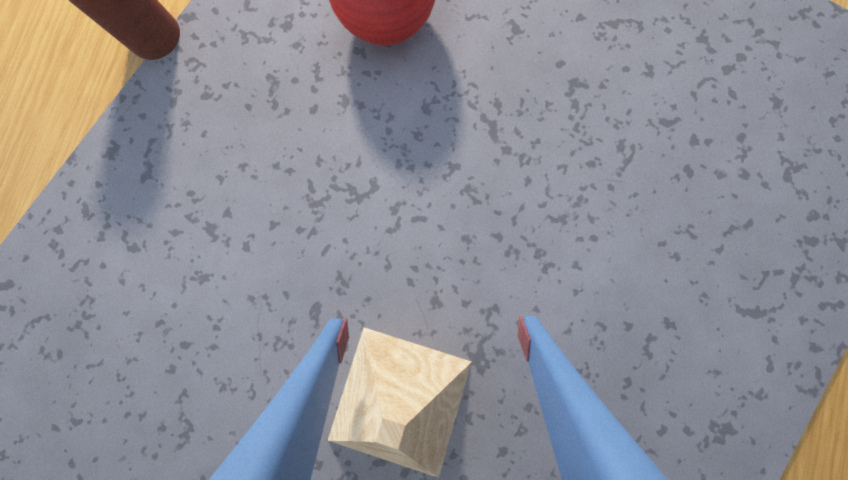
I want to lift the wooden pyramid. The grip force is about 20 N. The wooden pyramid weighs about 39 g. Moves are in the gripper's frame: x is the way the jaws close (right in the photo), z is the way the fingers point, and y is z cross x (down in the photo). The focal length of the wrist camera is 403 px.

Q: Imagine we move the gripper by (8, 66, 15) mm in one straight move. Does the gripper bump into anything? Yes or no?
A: Yes

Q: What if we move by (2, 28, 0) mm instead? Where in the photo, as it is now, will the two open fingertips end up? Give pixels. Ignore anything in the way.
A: (358, 379) and (518, 378)

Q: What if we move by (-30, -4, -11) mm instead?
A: (265, 335) and (447, 333)
